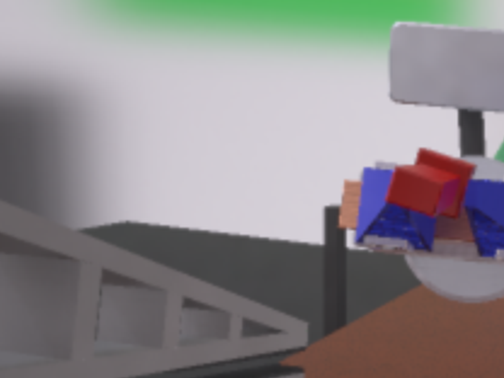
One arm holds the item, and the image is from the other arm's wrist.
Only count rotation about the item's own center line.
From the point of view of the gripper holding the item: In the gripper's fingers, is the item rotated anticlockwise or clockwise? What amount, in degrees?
anticlockwise, 12.3°
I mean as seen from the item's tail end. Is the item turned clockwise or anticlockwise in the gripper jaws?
anticlockwise
